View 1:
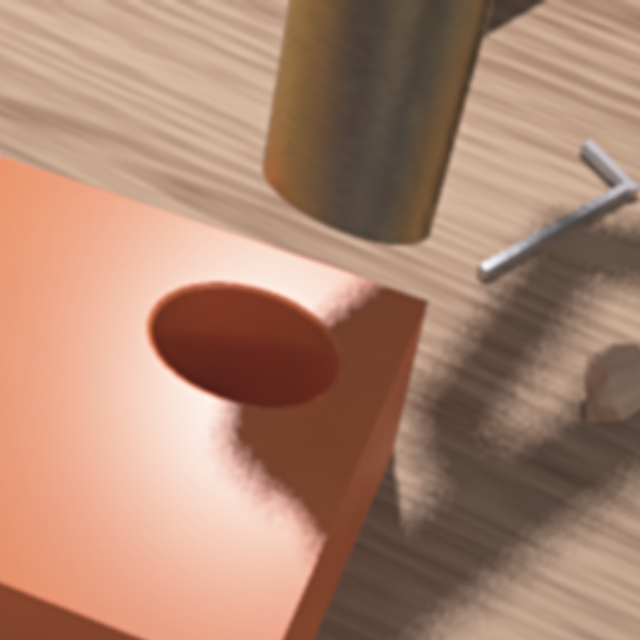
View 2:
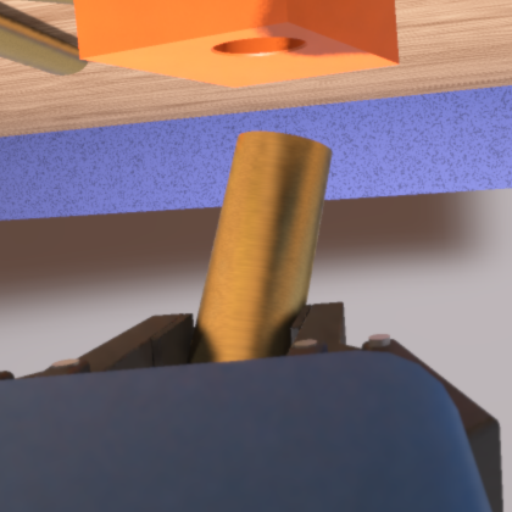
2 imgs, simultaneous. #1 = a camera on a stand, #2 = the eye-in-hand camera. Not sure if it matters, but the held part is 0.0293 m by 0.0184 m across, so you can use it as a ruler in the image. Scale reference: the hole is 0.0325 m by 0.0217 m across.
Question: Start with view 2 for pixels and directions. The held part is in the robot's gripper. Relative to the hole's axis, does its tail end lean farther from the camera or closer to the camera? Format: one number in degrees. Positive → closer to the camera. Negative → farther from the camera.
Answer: 19
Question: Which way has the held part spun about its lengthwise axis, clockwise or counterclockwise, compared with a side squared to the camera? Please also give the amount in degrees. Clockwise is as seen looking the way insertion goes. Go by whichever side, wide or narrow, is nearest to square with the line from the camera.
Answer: counterclockwise, 12 degrees
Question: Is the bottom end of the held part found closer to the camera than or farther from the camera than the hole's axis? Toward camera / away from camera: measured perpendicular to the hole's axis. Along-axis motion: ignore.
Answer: closer
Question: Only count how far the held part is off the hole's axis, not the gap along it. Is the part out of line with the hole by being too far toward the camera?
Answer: Yes
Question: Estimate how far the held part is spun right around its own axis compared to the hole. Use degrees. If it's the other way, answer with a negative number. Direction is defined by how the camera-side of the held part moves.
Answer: 27
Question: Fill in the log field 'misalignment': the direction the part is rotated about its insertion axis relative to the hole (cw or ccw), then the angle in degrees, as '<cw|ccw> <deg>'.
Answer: cw 27
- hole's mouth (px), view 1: (244, 343)
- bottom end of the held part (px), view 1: (344, 196)
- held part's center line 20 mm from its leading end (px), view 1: (375, 56)
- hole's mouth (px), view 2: (259, 47)
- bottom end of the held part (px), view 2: (285, 145)
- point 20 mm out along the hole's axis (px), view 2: (264, 108)
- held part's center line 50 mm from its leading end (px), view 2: (254, 302)
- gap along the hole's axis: 33.4 mm
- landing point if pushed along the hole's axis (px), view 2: (276, 37)
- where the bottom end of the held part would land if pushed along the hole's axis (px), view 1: (328, 333)
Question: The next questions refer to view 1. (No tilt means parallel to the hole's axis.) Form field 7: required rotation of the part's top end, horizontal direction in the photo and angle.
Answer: Left, 6°
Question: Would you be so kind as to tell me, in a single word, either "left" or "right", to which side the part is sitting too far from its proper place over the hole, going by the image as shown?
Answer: right
